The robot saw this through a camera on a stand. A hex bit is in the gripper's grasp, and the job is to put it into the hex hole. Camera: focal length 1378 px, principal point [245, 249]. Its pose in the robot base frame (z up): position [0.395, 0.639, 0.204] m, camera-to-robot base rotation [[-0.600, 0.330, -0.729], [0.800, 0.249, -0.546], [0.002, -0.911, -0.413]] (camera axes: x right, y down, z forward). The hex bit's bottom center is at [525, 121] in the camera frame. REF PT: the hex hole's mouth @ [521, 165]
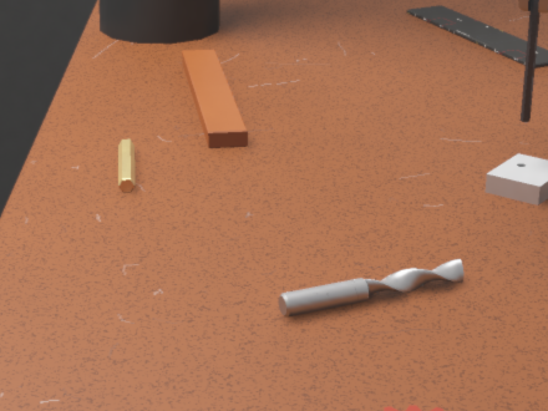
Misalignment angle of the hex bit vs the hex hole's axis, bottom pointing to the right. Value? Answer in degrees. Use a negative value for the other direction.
0.0
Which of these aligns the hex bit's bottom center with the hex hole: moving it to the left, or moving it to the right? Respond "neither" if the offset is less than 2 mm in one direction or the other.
neither
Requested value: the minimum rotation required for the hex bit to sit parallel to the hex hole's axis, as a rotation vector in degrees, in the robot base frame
[0, 0, 0]
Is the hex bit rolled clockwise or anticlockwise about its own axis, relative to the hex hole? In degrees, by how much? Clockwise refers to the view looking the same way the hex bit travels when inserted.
Unclear from this view: probably between 35.0° clockwise and 24.0° anticlockwise. I'd look again from closer, or from another side.
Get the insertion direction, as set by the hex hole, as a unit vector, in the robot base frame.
[0.00, 0.00, -1.00]
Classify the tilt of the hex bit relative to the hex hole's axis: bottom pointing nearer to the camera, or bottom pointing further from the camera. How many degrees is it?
0.1° further
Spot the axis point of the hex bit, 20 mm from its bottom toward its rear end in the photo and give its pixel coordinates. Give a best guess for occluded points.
[529, 72]
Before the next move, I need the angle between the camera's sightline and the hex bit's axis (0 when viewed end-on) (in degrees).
71.3
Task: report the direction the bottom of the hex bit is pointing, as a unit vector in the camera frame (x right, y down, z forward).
[0.00, 0.91, 0.41]
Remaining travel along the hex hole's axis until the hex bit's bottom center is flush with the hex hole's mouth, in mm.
18.5 mm
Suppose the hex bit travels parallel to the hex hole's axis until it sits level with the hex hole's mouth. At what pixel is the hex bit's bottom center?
[521, 165]
